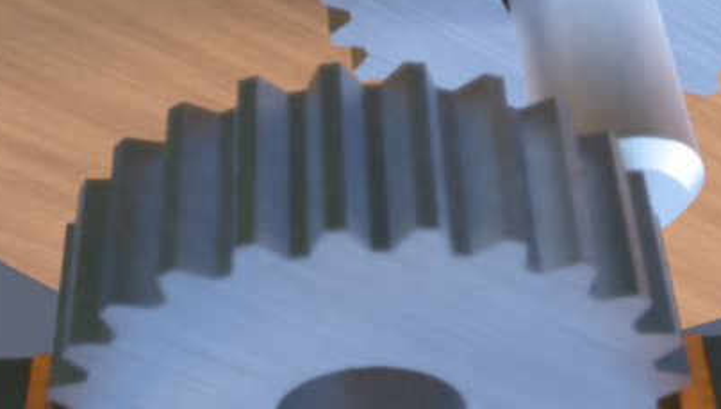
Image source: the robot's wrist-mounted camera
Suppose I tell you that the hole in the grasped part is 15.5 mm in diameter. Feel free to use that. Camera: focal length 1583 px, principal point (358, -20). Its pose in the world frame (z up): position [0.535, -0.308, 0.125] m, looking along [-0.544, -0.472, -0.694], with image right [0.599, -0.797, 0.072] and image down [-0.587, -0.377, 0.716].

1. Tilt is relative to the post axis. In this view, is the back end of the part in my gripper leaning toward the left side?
Yes

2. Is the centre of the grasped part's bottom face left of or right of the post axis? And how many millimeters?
Left, 23.4 mm

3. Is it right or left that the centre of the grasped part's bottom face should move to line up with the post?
Right

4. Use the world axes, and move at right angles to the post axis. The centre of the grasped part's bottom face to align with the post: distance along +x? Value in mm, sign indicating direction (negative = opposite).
15.8

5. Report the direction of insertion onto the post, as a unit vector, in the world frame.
[0.00, 0.00, -1.00]

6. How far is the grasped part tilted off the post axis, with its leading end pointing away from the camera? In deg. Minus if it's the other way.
1

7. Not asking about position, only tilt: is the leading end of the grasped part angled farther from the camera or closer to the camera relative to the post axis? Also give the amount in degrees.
Farther, 1°

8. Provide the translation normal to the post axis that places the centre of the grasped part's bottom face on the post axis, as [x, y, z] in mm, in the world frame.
[15.8, -17.3, 0.0]

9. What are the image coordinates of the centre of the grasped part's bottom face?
(362, 257)

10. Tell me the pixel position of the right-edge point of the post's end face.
(687, 195)

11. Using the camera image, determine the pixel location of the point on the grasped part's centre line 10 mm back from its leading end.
(367, 359)

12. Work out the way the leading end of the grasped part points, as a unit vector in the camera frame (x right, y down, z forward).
[-0.04, -0.71, 0.70]

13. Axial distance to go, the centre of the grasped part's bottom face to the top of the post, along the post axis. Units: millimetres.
2.3 mm

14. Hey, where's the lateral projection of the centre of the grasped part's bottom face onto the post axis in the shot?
(634, 225)
